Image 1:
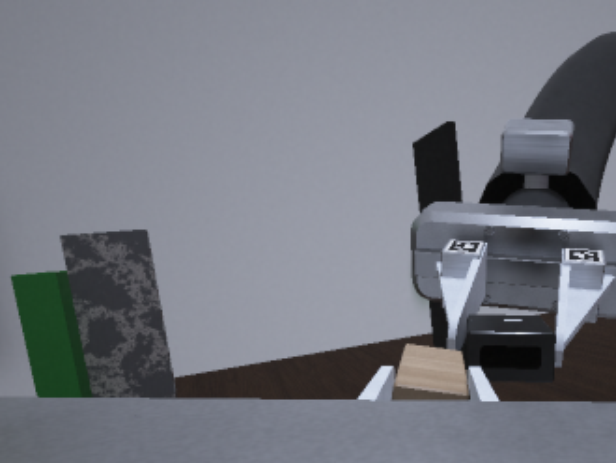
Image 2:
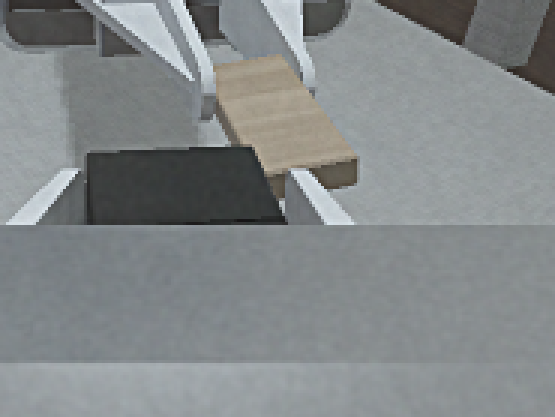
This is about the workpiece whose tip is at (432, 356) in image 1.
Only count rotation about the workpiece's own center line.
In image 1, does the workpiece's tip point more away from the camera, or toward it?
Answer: away

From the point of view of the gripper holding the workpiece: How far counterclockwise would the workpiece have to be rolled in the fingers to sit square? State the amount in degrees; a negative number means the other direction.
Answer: +7.5
